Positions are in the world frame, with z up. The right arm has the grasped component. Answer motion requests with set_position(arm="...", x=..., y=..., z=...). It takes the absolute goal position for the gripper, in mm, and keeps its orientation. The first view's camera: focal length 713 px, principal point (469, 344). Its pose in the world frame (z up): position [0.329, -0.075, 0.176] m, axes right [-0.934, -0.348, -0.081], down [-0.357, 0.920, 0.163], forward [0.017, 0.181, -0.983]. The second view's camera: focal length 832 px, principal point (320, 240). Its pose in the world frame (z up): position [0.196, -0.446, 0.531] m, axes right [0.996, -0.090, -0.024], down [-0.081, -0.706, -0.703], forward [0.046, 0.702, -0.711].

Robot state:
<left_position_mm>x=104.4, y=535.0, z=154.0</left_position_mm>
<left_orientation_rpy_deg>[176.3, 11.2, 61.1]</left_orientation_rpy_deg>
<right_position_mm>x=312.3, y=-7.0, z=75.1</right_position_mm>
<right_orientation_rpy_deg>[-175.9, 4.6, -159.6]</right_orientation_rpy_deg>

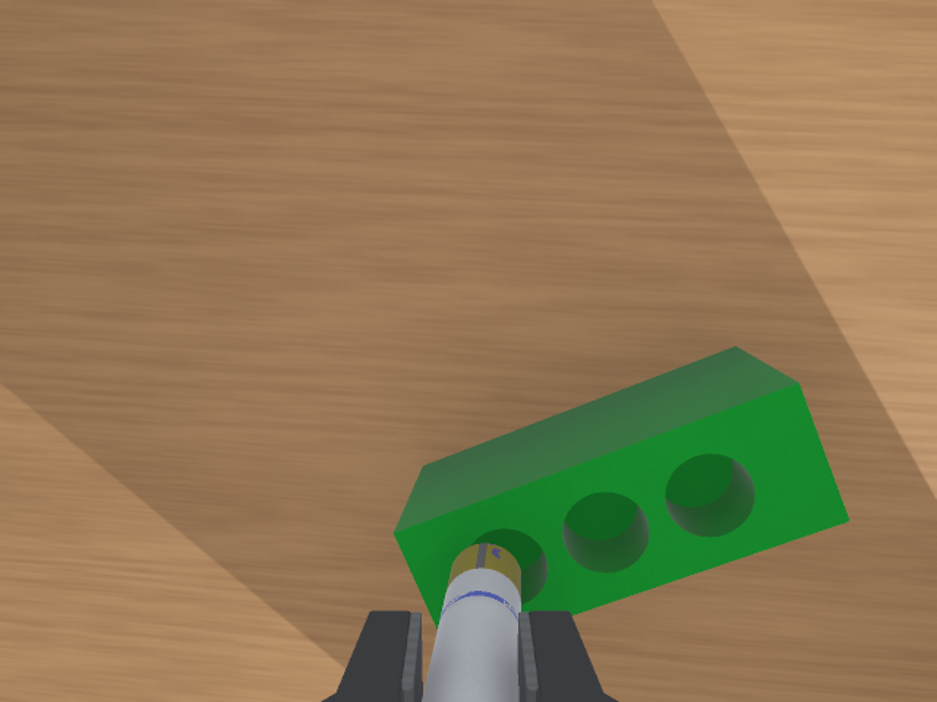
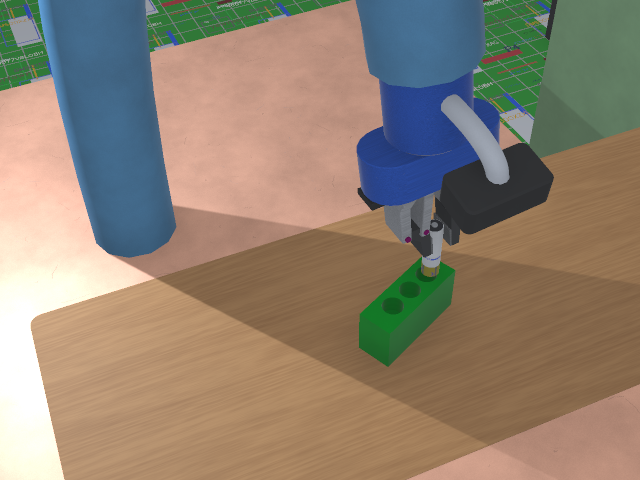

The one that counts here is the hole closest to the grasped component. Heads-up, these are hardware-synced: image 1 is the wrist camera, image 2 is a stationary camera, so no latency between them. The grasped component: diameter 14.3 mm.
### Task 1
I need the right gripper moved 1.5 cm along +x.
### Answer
set_position(arm="right", x=327.3, y=-7.0, z=75.1)
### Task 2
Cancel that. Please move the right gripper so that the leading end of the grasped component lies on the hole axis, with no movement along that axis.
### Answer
set_position(arm="right", x=309.0, y=-9.4, z=75.1)
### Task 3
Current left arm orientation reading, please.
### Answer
[176.3, 11.2, 61.1]
